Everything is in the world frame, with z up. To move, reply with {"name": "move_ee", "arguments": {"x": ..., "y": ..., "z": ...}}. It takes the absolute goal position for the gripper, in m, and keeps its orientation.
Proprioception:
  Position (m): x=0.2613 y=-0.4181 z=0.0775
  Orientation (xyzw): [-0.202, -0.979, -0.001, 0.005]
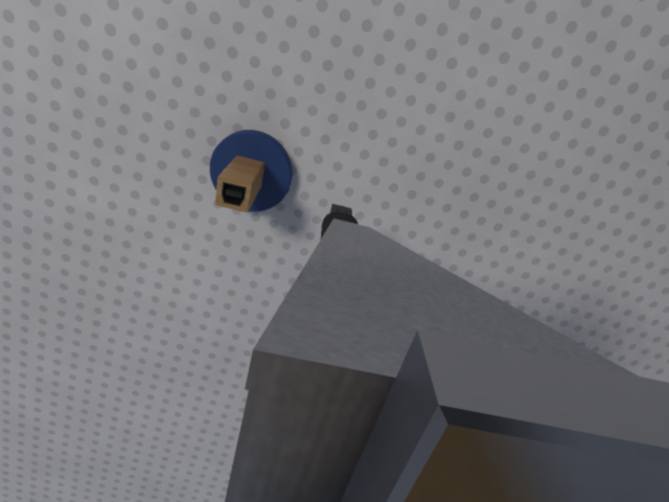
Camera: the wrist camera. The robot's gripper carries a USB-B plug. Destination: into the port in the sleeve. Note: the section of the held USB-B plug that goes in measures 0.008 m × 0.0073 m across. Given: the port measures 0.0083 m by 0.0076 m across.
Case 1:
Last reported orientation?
[-0.202, -0.979, -0.001, 0.005]
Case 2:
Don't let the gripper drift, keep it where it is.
{"name": "move_ee", "arguments": {"x": 0.2613, "y": -0.4181, "z": 0.0775}}
